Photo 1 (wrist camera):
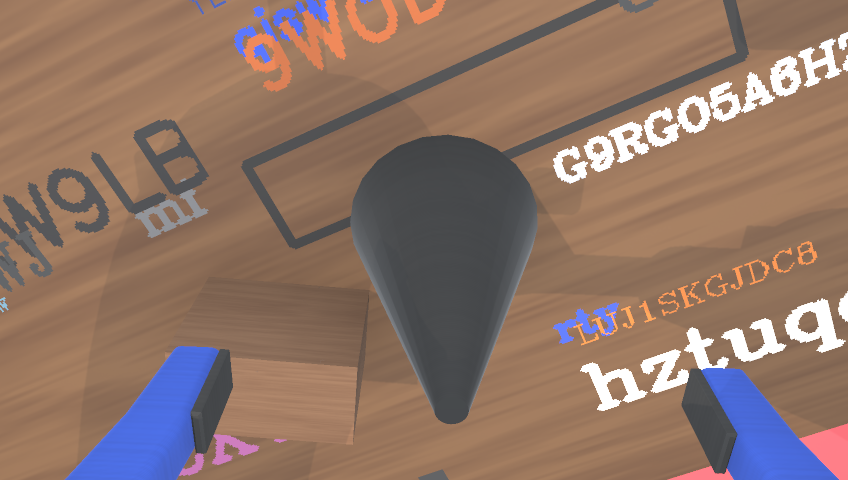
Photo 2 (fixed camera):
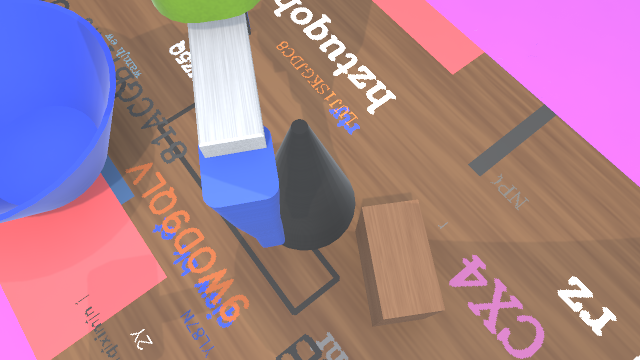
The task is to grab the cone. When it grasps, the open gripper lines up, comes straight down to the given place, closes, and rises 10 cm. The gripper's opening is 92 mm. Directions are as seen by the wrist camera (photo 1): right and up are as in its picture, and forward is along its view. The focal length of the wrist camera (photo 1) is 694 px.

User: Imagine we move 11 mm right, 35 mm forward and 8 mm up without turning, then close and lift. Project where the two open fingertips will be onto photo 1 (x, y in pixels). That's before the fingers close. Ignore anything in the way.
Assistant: [315, 312] and [678, 327]

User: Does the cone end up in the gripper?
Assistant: No.

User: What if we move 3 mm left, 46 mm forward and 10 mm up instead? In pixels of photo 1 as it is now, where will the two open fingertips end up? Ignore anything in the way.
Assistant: [268, 297] and [611, 311]

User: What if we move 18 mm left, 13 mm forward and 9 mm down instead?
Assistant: [168, 396] and [583, 412]
